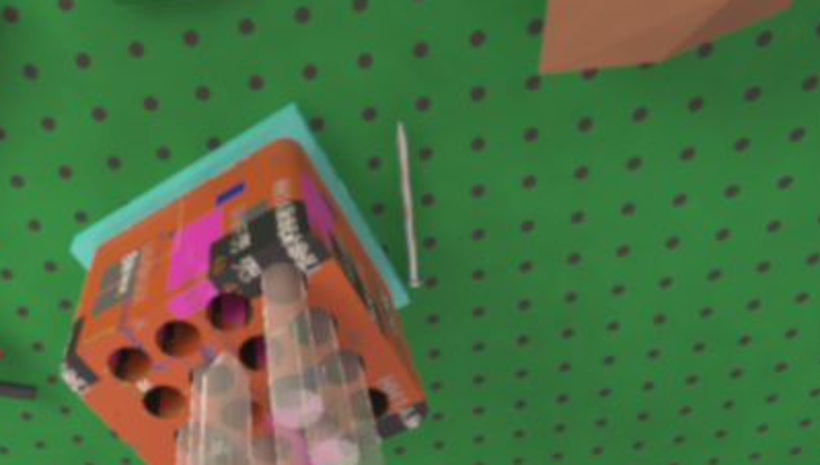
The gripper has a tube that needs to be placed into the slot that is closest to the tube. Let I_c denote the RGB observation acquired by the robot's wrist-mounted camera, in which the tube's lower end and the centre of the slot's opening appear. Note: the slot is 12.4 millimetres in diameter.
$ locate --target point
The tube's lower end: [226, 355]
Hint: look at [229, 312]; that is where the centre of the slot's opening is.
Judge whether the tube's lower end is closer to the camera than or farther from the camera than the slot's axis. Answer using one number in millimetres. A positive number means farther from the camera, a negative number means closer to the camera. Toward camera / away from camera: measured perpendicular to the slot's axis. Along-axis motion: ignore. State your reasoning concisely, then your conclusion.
Tip at [226, 355], slot at [229, 312]
Gap along the axis ≈ 18.5 mm
Pushed straight in, it lands at [226, 311]
Its miss has a component of 1.3 px closer to the camera
Scale that way ≈ 3.24 px/mm
Offset = 1.3 / 3.24 = 0.4 mm
Answer: -0.4
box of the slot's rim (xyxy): [205, 291, 253, 331]
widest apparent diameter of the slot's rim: 48 px
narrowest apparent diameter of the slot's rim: 40 px
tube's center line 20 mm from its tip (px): [226, 413]
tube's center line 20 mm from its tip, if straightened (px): [226, 413]
